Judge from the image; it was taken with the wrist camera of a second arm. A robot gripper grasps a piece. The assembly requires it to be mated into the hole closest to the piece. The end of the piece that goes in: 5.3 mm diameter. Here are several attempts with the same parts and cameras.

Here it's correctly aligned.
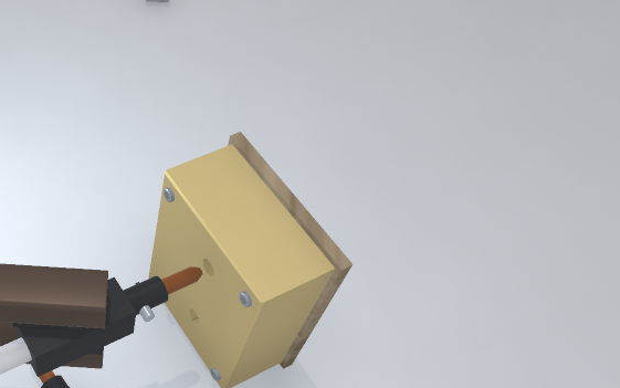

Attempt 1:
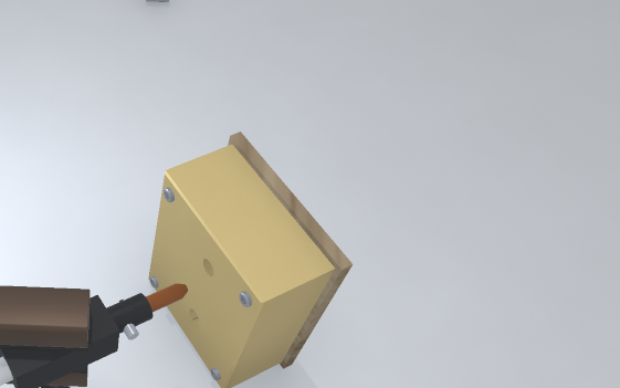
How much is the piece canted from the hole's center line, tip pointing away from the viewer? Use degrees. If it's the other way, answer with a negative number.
0.0
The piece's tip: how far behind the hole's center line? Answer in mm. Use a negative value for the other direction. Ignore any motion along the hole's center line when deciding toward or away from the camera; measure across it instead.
-1
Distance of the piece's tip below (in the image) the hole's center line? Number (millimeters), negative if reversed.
+3

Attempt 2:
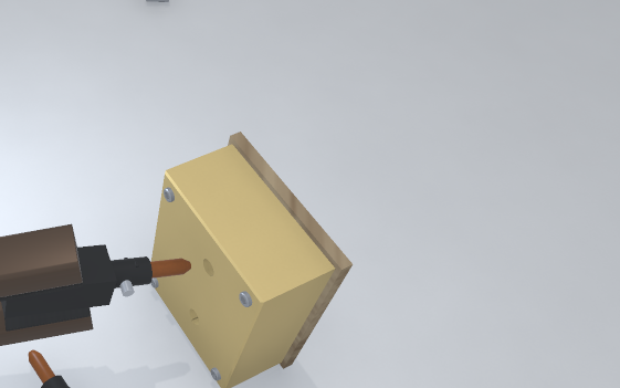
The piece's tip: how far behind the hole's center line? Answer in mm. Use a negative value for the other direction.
+2
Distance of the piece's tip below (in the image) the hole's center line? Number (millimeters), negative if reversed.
-3
